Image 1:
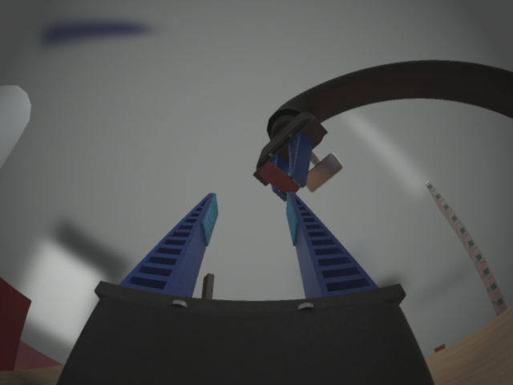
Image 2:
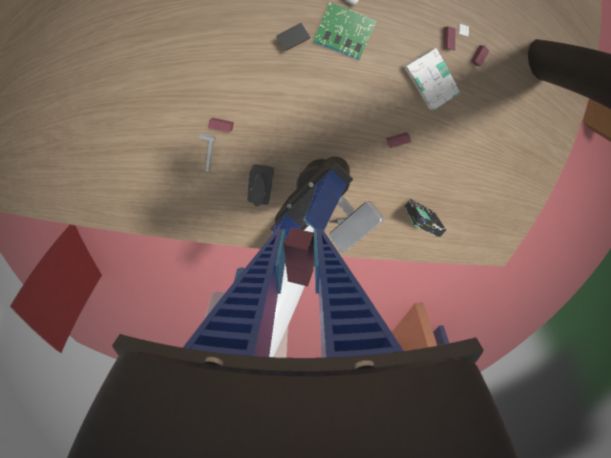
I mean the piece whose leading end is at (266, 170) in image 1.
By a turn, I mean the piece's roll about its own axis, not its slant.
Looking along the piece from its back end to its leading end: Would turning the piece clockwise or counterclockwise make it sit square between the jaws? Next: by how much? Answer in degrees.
Counterclockwise, 17 degrees
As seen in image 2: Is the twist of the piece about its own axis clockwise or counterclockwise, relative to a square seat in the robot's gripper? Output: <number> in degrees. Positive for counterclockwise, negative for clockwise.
-17
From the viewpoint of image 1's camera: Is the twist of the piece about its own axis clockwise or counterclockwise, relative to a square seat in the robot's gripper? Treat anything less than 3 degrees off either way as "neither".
Counterclockwise
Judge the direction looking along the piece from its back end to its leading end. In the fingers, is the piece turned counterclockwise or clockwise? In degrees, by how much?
Clockwise, 17 degrees
